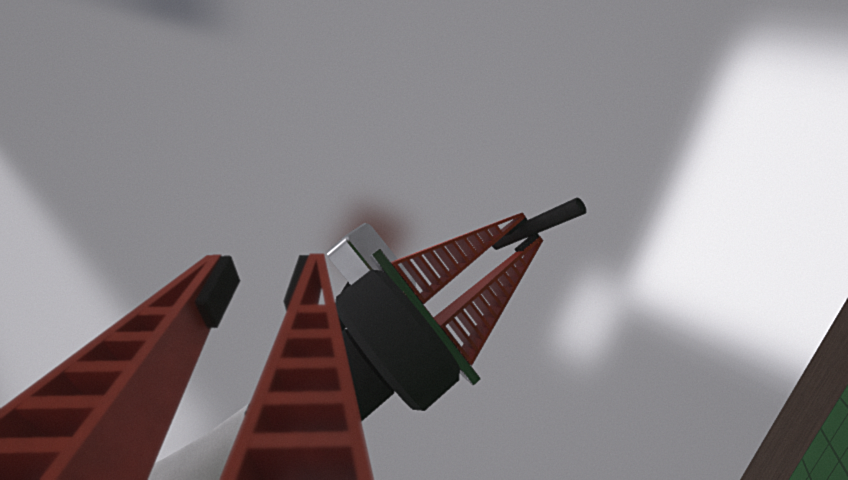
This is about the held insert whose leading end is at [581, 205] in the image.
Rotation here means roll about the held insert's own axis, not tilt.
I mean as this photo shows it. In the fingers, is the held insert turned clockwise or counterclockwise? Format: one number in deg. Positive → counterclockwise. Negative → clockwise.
-8
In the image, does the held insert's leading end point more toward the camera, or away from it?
Toward
